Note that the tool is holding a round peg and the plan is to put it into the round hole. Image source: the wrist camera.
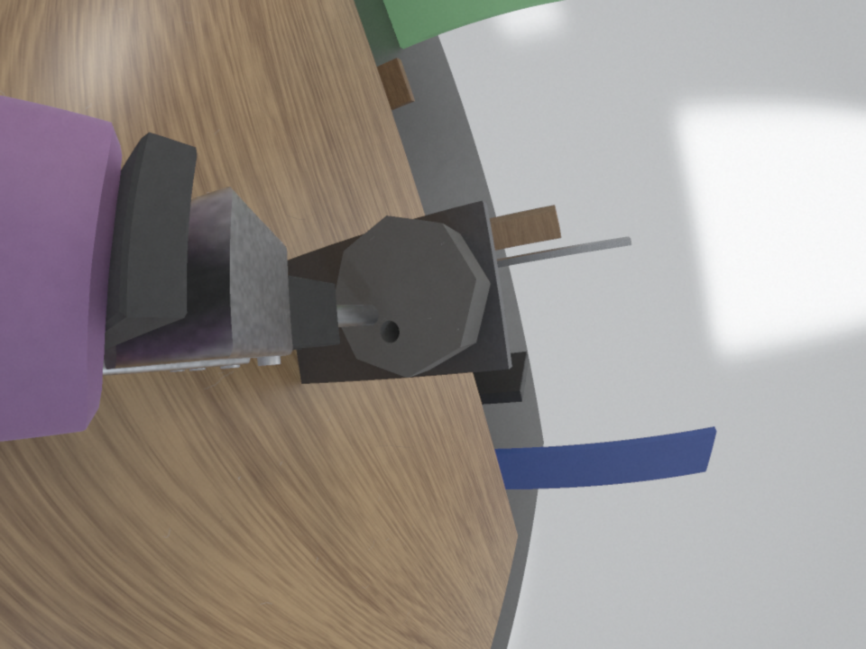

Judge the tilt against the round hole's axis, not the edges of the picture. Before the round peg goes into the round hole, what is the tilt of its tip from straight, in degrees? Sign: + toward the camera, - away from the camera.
+3.0°

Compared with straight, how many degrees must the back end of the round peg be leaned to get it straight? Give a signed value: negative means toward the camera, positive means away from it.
-3.0°

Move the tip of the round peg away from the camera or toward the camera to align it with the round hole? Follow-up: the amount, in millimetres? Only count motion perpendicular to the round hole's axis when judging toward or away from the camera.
toward, 4.7 mm

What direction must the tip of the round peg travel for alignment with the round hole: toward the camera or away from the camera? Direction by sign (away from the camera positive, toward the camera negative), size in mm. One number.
-4.7
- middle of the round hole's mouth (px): x=389, y=331
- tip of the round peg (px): x=370, y=315
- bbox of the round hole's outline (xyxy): [380, 320, 399, 343]
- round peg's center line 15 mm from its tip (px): x=344, y=315
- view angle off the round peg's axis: 36.9°
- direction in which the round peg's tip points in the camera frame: [0.45, -0.04, 0.89]
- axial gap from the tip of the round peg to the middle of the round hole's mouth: 5.6 mm
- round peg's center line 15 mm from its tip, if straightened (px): x=346, y=315
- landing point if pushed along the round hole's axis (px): x=378, y=314
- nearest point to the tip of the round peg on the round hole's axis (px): x=382, y=332
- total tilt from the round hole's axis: 3.0°
